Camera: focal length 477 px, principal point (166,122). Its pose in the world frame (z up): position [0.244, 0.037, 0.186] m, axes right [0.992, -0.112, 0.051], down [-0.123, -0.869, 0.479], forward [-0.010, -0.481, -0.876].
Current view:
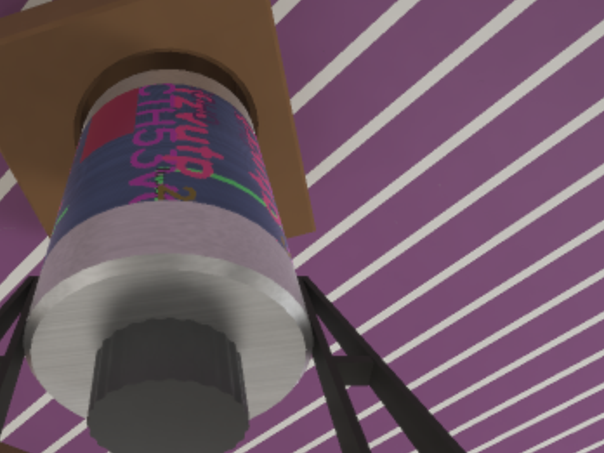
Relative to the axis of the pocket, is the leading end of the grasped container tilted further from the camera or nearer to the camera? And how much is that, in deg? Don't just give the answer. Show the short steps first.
Leading end at (168,144)
50 mm back along its center line: (168,249)
If it were straight, that would be at (178,243)
The difference has a component of 5.2 px further from the camera
At about 2.84 px/mm, that's 5.2 / 2.84 = 1.8 mm
Its tail end leans asin(1.8 / 50) = 2° that way, so its leading end points nearer to the camera
=> Nearer, 2°
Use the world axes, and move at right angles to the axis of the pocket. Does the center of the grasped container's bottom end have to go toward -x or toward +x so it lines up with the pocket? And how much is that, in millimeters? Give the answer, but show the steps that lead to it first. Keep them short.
Move to the right ≈ -0.2 mm, along [1.00, -0.02, 0.00]
Move further from the camera ≈ 0.1 mm, along [-0.02, -1.00, 0.00]
x: -0.2 × 1.0 + 0.1 × -0.02 = -0.2 mm
=> -x, 0.2 mm
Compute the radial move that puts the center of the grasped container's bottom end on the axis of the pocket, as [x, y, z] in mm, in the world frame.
[-0.2, -0.1, 0.0]
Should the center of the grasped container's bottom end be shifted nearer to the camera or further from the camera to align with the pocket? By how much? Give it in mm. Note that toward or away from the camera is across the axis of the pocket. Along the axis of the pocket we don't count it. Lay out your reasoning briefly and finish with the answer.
Leading end at (168,144), pocket at (166,135)
Gap along the axis ≈ 6.5 mm
Pushed straight in, it lands at (167,135)
Its miss has a component of 0.2 px nearer to the camera
Scale that way ≈ 2.35 px/mm
Offset = 0.2 / 2.35 = 0.1 mm
=> Further, 0.1 mm
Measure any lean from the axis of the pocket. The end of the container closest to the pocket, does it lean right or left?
It leans right.
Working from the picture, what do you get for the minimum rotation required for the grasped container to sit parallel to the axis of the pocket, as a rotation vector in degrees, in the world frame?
[-2, 3, 0]
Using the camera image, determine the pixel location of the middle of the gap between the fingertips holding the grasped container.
(168,283)
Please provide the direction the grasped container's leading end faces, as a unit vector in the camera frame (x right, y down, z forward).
[0.00, -0.52, 0.86]
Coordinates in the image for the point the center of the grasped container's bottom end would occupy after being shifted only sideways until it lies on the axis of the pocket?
(167,145)
